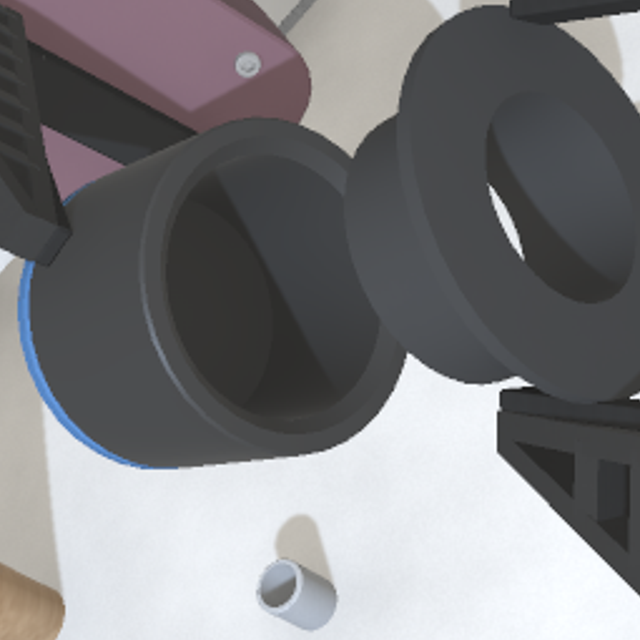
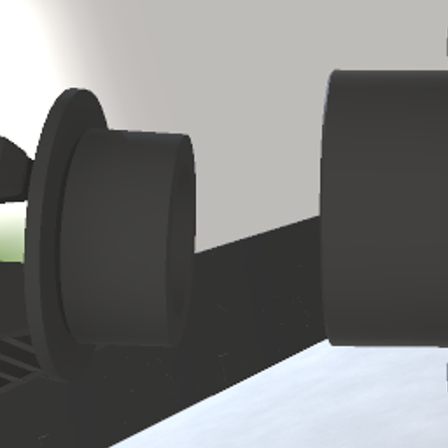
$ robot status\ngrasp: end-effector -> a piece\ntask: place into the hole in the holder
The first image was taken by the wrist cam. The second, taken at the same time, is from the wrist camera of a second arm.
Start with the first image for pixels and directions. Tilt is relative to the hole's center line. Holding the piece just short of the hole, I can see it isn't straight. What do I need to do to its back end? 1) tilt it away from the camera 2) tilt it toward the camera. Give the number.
2
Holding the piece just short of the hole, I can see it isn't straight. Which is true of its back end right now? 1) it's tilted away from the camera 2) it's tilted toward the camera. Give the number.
1
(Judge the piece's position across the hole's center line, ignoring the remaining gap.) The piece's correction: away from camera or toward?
Toward the camera.
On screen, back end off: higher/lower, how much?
Higher, 8°
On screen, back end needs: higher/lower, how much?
Lower, 8°
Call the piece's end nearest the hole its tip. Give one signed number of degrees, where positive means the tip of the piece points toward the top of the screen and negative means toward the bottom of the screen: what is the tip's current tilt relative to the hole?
-8
